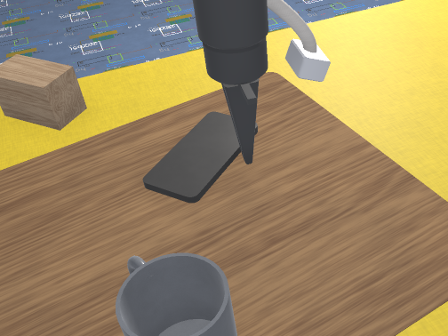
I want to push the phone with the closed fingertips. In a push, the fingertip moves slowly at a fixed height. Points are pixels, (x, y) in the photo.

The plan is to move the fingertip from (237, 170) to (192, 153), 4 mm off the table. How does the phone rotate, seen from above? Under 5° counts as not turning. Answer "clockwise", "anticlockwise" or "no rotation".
clockwise
